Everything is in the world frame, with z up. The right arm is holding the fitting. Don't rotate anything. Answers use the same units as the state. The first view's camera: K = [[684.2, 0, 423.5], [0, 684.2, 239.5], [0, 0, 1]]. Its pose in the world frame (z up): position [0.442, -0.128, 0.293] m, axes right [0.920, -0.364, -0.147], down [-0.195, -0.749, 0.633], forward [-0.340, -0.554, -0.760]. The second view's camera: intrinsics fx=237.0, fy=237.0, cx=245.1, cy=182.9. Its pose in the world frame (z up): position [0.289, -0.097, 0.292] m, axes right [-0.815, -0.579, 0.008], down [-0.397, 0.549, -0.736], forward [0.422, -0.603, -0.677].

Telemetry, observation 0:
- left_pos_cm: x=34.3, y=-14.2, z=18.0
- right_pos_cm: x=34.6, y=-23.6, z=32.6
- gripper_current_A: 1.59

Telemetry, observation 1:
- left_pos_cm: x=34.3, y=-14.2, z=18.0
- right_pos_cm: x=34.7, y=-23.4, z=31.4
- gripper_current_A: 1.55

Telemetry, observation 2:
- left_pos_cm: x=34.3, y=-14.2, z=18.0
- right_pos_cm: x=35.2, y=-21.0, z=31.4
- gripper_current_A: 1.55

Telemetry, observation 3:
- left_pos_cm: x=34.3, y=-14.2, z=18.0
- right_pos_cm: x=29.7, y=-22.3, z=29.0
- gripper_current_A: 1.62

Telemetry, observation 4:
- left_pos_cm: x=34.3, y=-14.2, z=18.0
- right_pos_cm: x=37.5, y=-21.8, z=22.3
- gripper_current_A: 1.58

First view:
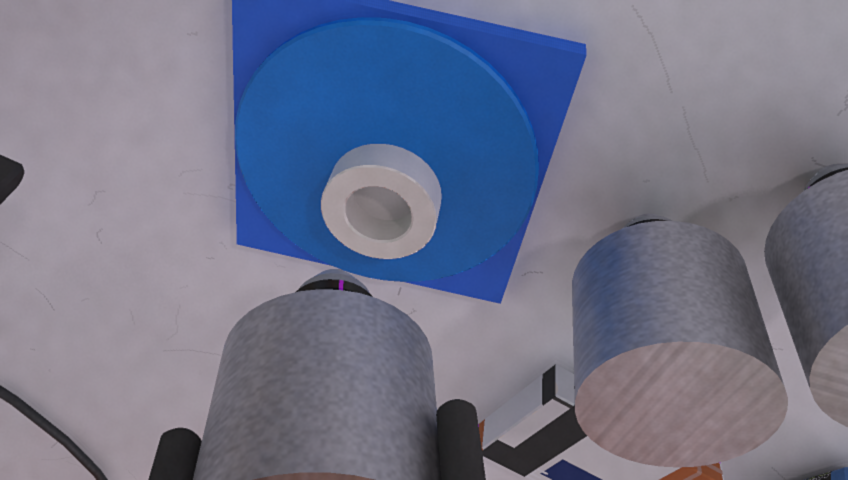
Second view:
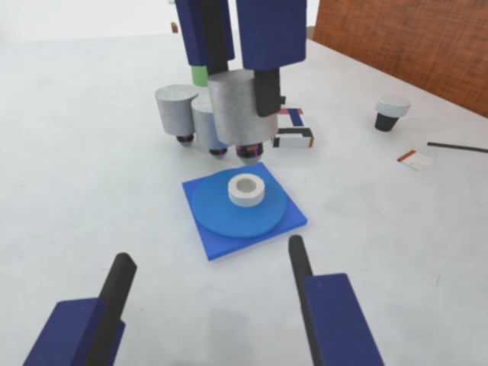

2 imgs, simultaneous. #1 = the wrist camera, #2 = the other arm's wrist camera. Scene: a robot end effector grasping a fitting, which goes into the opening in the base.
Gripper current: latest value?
1.58 A
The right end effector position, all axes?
x=37.5, y=-21.8, z=22.3
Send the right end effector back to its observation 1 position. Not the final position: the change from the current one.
x=-2.8, y=-1.6, z=9.1
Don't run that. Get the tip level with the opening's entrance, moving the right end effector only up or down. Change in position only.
x=0.0, y=0.0, z=-2.6
